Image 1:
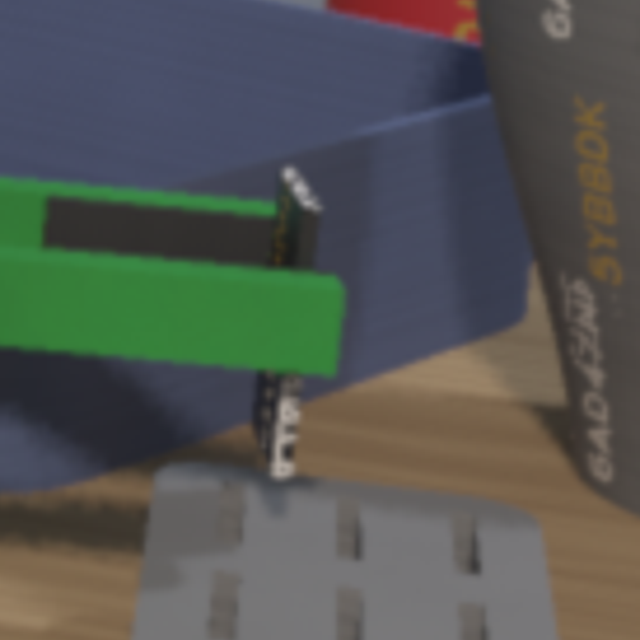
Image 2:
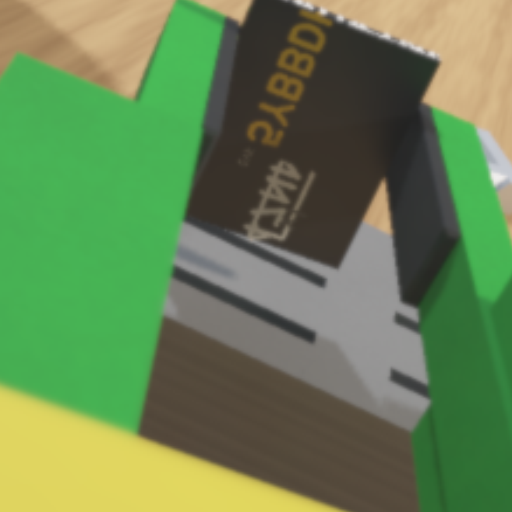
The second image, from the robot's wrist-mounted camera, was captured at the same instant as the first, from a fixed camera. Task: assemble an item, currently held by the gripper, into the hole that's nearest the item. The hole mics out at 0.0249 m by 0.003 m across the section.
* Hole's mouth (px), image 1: (231, 512)
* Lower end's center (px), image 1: (270, 453)
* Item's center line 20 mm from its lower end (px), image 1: (288, 287)
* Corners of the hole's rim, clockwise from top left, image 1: (221, 481), (246, 484), (242, 545), (216, 541)
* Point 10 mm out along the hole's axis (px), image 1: (240, 430)
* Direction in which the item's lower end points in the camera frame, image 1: [-0.11, 0.99, 0.03]
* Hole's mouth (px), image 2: (229, 297)
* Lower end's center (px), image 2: (253, 236)
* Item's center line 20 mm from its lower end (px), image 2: (312, 106)
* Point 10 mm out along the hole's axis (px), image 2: (261, 237)
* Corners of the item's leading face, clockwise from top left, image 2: (167, 201), (337, 262), (338, 270), (165, 209)
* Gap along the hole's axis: 7.5 mm
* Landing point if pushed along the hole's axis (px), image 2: (230, 280)
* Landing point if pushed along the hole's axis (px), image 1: (263, 515)
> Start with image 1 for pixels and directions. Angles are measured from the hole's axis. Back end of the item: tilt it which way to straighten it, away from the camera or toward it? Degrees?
Toward the camera, 3°
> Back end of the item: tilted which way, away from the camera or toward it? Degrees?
Away from the camera, 3°
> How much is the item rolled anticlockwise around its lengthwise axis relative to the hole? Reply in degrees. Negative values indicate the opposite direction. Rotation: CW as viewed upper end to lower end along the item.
7
